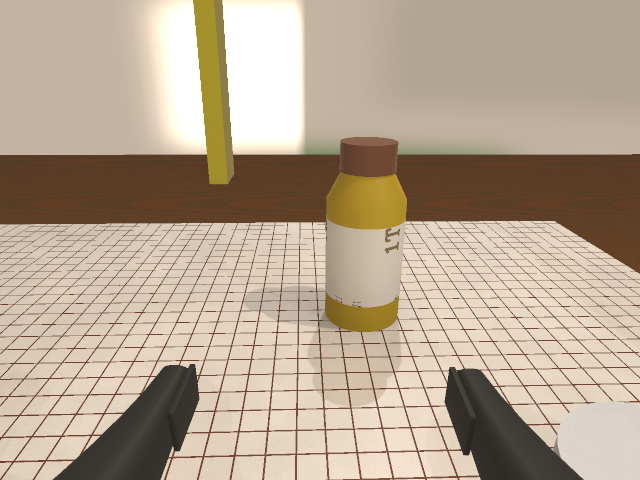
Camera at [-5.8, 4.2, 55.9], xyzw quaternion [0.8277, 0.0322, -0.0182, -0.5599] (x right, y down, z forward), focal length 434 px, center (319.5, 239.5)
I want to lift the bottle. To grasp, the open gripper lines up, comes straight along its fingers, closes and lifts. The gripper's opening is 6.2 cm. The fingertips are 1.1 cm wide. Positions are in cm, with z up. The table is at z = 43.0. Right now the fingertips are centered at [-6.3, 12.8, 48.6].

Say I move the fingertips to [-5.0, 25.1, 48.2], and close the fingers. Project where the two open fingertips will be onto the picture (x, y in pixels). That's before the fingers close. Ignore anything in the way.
[304, 229] and [426, 230]

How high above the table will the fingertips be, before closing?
5.2 cm

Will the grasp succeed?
Yes.

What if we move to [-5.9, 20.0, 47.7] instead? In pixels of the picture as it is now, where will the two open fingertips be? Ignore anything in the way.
[267, 281] and [420, 283]

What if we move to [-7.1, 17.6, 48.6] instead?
[221, 288] and [397, 290]

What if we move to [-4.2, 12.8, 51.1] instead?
[278, 298] and [554, 301]
